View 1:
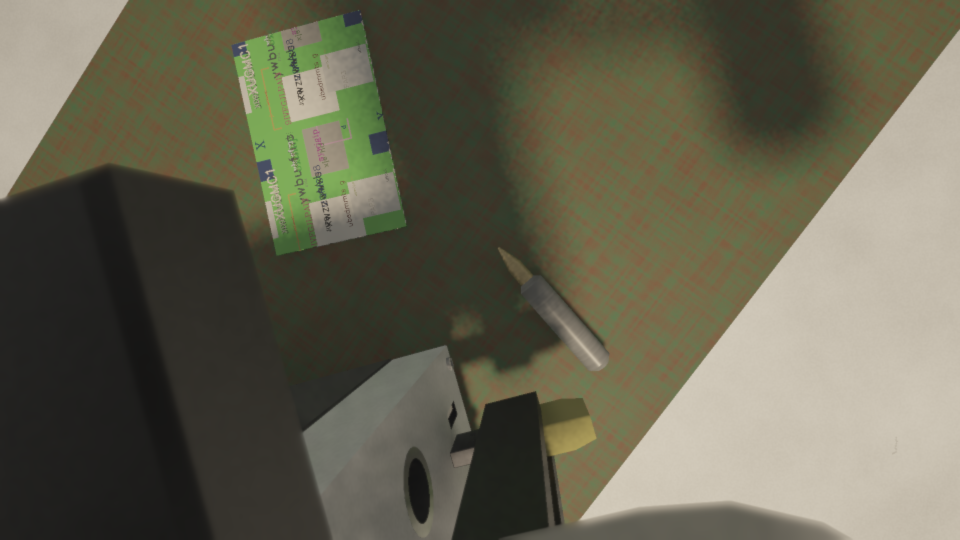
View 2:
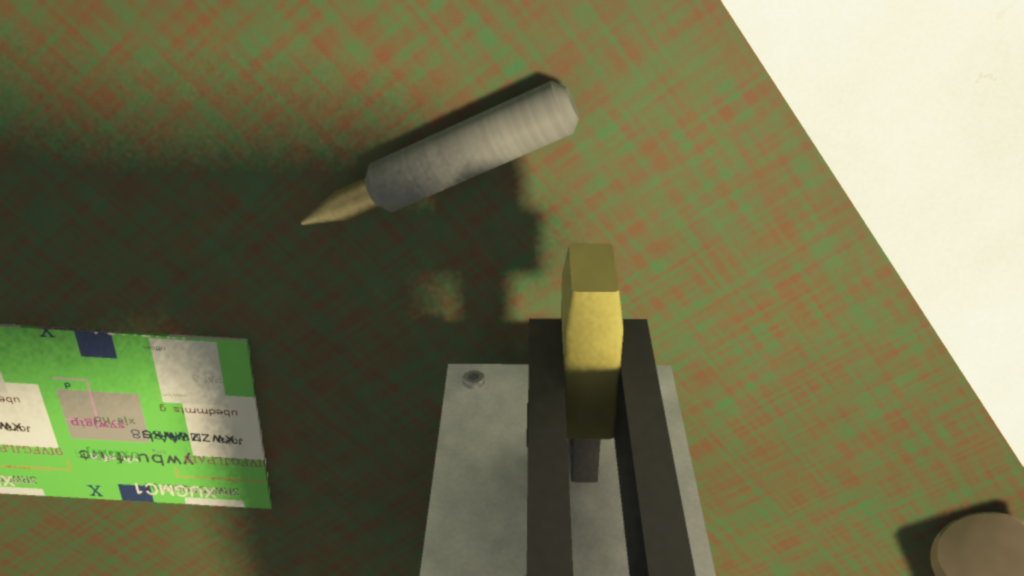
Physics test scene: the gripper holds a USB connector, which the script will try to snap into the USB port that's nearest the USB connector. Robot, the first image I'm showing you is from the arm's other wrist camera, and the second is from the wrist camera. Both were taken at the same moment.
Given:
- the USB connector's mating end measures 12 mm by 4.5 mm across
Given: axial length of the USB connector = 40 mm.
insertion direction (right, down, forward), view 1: [-0.96, 0.27, 0.08]
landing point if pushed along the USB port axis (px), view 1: (454, 450)
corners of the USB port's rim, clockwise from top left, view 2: (527, 402), (552, 402), (553, 448), (526, 448)
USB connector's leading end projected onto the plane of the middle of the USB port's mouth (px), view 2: (582, 458)
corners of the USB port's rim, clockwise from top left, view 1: (453, 400), (457, 414), (451, 430), (446, 414)
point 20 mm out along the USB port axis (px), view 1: (514, 398)
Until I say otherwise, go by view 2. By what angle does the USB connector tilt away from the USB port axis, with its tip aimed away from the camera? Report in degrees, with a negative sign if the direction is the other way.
0.0
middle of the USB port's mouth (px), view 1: (452, 414)
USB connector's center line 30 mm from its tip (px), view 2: (590, 318)
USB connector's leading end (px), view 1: (455, 450)
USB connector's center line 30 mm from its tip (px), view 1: (556, 425)
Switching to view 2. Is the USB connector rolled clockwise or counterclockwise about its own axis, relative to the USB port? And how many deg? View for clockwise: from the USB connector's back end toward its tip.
0.0 degrees
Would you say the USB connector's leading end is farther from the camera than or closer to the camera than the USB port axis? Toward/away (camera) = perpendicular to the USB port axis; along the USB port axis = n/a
closer
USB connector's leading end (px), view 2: (582, 457)
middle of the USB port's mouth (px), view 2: (539, 424)
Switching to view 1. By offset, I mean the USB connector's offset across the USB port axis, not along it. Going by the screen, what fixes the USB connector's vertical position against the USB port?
Bring it higher
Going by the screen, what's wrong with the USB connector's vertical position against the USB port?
It's low
